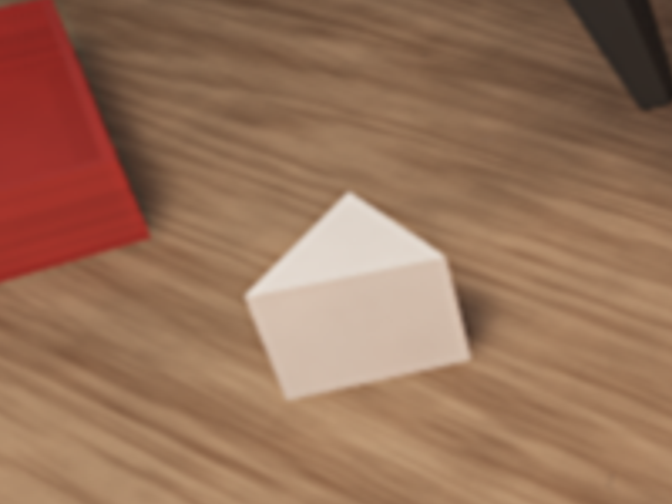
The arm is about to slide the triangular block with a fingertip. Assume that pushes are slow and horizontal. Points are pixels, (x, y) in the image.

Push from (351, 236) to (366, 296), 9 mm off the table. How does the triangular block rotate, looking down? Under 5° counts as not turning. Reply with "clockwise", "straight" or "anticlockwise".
clockwise
